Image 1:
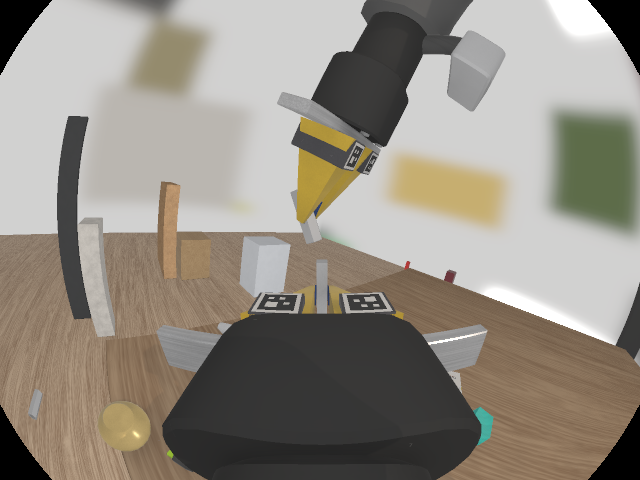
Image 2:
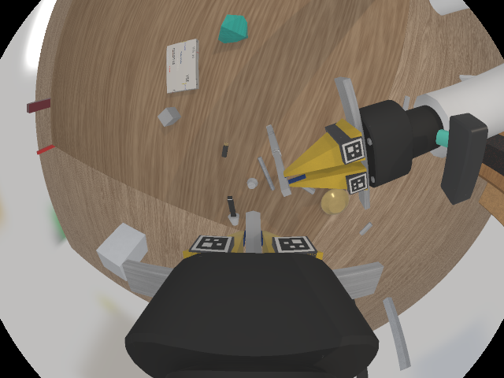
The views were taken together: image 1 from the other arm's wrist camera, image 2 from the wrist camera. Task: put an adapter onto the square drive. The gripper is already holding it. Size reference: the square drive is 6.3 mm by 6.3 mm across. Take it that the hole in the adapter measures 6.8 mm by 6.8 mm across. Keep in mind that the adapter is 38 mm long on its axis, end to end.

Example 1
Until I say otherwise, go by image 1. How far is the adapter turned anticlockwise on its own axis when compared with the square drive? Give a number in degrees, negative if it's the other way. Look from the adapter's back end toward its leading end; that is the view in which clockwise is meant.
1
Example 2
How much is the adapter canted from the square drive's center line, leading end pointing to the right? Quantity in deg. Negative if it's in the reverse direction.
17
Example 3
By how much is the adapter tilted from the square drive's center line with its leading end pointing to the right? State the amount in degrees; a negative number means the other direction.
17
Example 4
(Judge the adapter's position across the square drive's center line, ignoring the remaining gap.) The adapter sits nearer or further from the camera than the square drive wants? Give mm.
Further, 30.6 mm.
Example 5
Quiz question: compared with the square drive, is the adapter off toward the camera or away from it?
Away from it
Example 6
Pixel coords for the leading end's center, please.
(314, 241)
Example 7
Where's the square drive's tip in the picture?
(321, 261)
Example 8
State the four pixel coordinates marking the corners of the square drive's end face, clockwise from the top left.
(316, 259), (327, 259), (327, 263), (316, 263)
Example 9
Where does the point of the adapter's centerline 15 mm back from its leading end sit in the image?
(308, 220)
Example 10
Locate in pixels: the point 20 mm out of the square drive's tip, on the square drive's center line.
(321, 226)
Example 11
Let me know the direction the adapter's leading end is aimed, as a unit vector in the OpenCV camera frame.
[0.30, 0.95, 0.10]
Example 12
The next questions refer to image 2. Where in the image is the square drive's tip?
(286, 192)
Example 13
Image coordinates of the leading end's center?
(252, 214)
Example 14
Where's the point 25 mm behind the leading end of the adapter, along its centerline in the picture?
(253, 244)
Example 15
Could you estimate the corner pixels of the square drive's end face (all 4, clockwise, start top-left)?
(280, 191), (288, 187), (291, 194), (283, 197)
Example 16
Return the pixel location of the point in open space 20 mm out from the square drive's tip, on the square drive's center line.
(290, 211)
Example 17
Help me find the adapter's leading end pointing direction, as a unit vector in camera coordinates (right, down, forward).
[-0.02, -0.81, 0.58]
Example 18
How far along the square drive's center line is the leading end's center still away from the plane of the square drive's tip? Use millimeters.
4.3 mm
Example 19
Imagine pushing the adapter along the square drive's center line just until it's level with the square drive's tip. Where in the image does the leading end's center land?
(252, 210)
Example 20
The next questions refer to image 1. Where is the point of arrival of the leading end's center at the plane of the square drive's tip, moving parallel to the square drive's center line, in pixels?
(314, 247)
